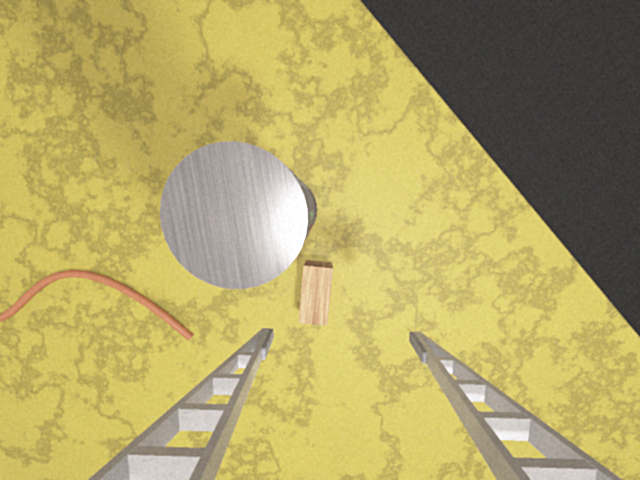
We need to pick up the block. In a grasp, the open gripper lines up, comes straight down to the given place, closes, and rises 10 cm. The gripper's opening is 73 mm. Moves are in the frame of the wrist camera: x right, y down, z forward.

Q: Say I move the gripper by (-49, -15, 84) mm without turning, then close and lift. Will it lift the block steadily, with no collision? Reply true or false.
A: false
